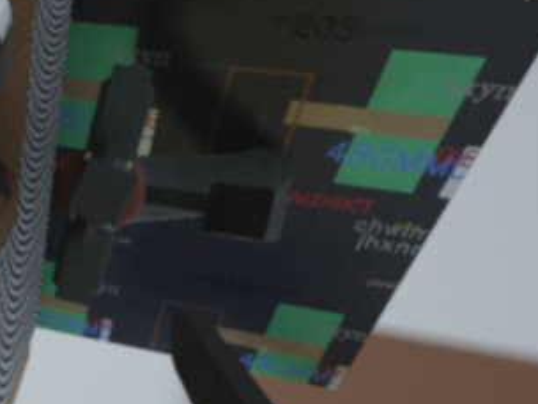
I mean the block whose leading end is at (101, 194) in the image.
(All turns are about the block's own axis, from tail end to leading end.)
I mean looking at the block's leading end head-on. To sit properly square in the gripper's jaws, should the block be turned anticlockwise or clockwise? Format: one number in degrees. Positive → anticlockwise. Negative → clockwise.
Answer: +12
